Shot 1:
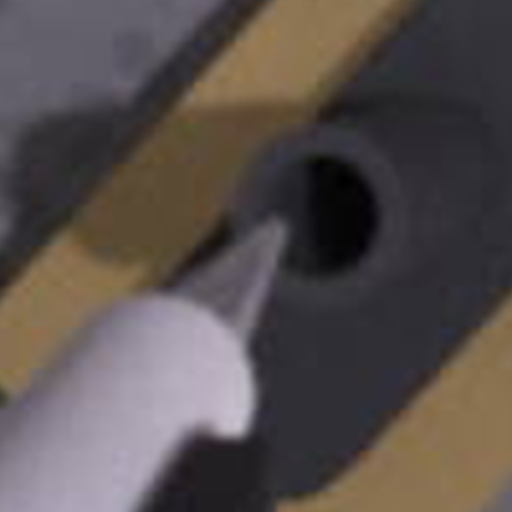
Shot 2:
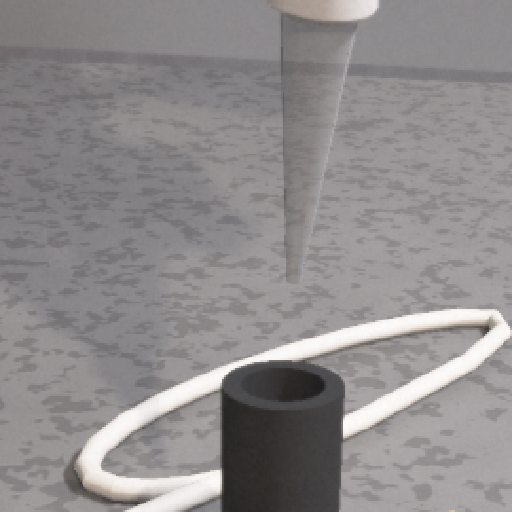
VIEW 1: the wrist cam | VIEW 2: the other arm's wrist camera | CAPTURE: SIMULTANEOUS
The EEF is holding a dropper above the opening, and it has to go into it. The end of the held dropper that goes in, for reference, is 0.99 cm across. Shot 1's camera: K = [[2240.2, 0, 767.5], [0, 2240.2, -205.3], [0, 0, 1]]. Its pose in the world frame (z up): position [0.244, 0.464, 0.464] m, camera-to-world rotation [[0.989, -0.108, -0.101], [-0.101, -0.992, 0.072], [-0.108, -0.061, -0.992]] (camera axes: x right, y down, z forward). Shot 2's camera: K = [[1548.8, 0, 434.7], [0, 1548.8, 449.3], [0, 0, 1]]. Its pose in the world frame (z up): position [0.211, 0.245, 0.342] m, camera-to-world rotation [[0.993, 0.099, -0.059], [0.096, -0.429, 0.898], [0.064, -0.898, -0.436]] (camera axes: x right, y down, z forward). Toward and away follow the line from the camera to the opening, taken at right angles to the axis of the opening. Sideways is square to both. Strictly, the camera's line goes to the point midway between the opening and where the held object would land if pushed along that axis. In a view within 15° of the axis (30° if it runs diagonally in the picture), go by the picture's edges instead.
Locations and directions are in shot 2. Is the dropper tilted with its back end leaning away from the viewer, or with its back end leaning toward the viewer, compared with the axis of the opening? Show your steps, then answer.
If it were straight, the dropper would be seen about 70° from end-on
It's seen about 60° from end-on
Its back end leans 70 - 60 = 10° toward the viewer, so its tip points away from the viewer
Answer: toward

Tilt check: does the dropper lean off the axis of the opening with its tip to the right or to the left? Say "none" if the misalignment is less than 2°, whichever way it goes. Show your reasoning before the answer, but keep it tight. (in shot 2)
Tip at (293, 280)
30 mm back along its center line: (313, 75)
If it were straight, that would be at (299, 60)
The difference has a component of 14.0 px to the right
At about 7.87 px/mm, that's 14.0 / 7.87 = 1.8 mm
Its back end leans asin(1.8 / 30) = 3° that way, so its tip points to the left
Answer: left
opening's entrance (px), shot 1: (319, 215)
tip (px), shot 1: (276, 228)
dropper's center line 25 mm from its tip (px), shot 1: (205, 321)
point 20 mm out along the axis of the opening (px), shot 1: (248, 244)
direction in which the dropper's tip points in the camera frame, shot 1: [0.00, -0.10, 1.00]
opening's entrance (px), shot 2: (283, 384)
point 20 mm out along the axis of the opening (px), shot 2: (286, 249)
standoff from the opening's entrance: 15.3 mm
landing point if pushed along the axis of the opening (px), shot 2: (291, 382)
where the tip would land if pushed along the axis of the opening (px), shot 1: (328, 207)

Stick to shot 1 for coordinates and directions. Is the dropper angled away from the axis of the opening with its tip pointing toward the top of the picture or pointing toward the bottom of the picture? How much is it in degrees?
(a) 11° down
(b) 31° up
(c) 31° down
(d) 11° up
d

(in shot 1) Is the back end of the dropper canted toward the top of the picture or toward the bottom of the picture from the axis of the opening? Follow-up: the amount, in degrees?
11° down
